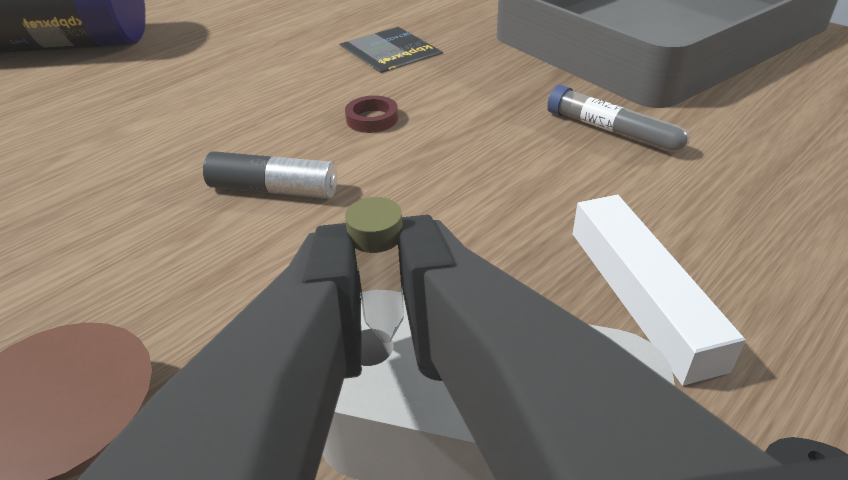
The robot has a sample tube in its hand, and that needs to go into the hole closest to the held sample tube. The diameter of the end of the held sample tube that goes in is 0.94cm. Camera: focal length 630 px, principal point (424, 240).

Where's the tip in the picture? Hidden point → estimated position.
(386, 339)
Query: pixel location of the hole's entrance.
(369, 346)
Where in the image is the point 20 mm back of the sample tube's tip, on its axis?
(380, 278)
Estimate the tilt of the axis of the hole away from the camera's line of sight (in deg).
41
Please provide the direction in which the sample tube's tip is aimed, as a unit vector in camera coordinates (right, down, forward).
[0.03, 0.76, 0.65]
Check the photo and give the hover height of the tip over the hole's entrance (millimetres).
2.1
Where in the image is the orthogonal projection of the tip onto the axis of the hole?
(368, 341)
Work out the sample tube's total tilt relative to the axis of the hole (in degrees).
0
